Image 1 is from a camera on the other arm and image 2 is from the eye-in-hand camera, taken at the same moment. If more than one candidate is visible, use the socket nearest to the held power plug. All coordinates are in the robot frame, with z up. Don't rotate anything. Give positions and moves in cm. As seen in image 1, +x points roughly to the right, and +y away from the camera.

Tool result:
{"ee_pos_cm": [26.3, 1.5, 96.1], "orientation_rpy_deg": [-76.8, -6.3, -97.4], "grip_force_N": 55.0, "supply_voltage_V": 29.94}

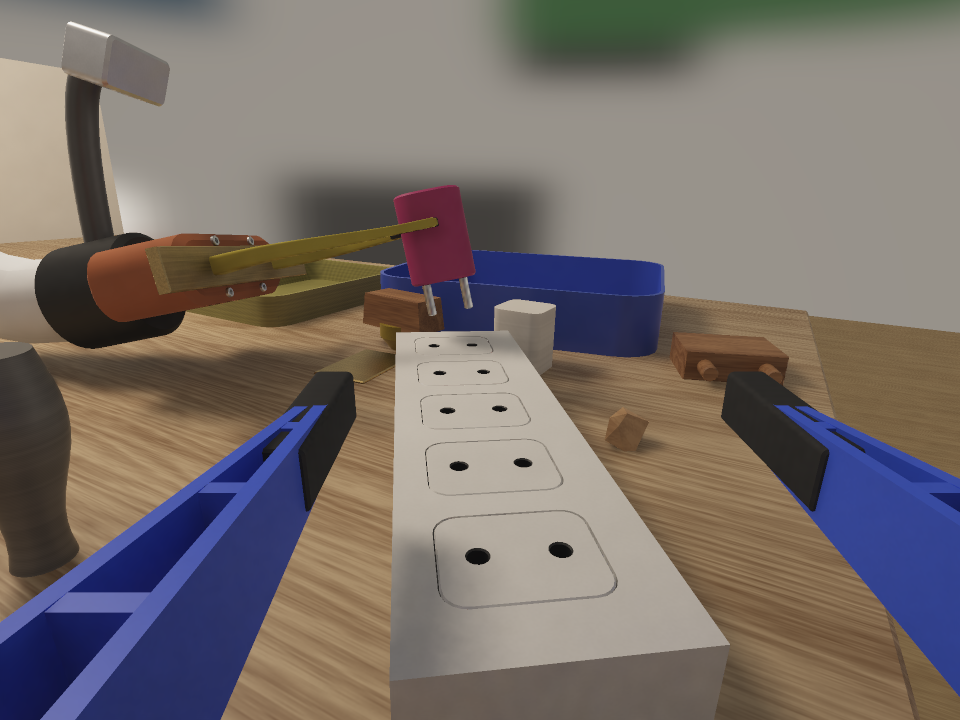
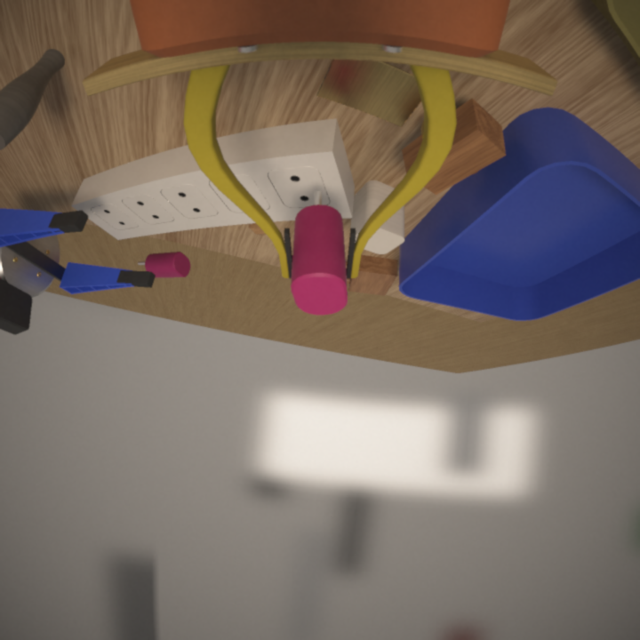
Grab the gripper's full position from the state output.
[26.3, 1.5, 96.1]
